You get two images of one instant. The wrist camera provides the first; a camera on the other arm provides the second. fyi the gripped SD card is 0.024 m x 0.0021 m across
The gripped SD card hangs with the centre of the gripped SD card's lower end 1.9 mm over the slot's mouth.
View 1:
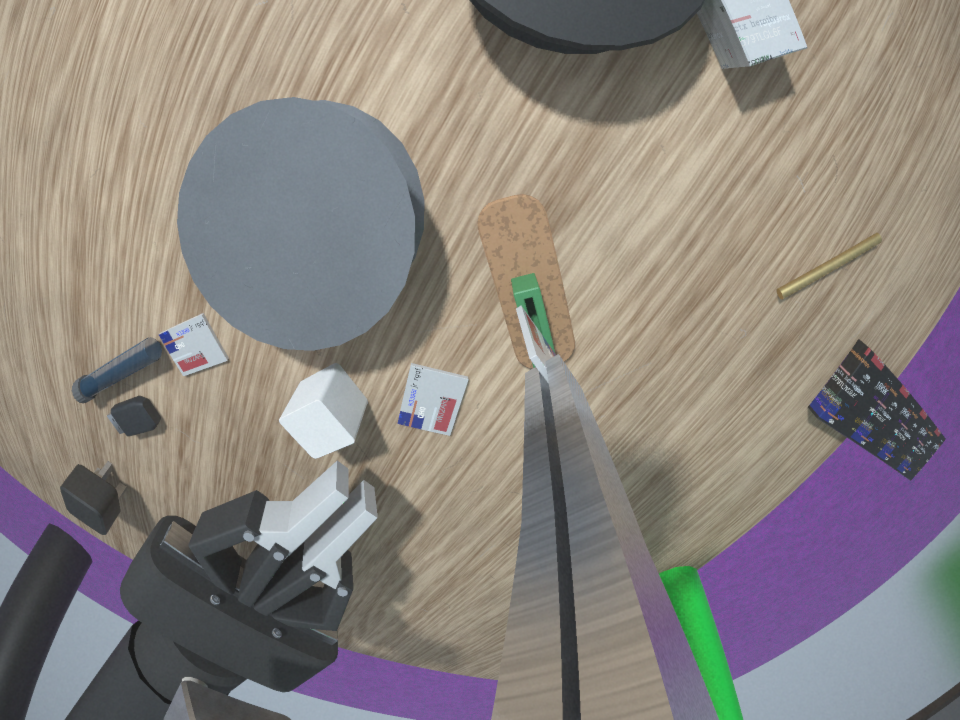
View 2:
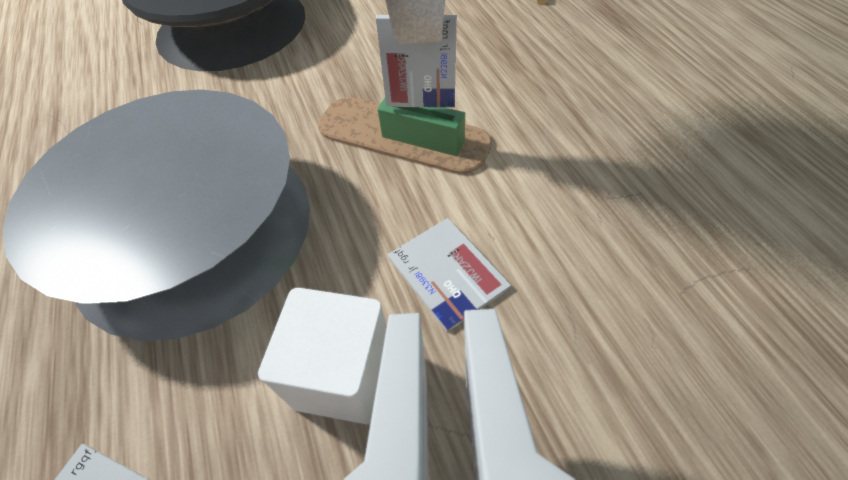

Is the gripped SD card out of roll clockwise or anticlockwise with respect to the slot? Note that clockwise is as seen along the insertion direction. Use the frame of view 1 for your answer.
Anticlockwise

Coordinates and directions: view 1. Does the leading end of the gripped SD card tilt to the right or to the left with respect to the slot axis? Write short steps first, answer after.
Leading end at (537, 333)
10 mm back along its center line: (542, 347)
If it were straight, that would be at (540, 348)
The difference has a component of 1.3 px to the right
At about 3.13 px/mm, that's 1.3 / 3.13 = 0.4 mm
Its tail end leans asin(0.4 / 10) = 2° that way, so its leading end points to the left
Answer: Left

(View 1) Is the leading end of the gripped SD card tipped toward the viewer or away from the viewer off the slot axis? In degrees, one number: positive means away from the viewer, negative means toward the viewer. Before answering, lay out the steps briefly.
Leading end at (537, 333)
10 mm back along its center line: (542, 347)
If it were straight, that would be at (540, 348)
The difference has a component of 0.0 px toward the viewer
At about 2.69 px/mm, that's 0.0 / 2.69 = 0.0 mm
Its tail end leans asin(0.0 / 10) = 0° that way
Answer: 0
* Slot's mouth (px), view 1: (536, 330)
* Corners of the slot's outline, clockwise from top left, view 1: (524, 299), (532, 297), (547, 359), (540, 361)
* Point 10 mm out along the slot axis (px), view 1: (540, 345)
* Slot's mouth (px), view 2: (420, 109)
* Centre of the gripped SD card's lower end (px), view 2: (420, 105)
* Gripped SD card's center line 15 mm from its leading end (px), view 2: (418, 67)
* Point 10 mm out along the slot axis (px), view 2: (419, 86)
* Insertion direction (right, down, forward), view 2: [0.05, 0.56, 0.83]
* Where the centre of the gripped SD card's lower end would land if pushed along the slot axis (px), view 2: (420, 109)
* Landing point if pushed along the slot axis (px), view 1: (536, 330)

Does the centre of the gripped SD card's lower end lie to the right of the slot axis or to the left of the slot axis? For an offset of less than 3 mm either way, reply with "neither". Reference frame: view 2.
neither
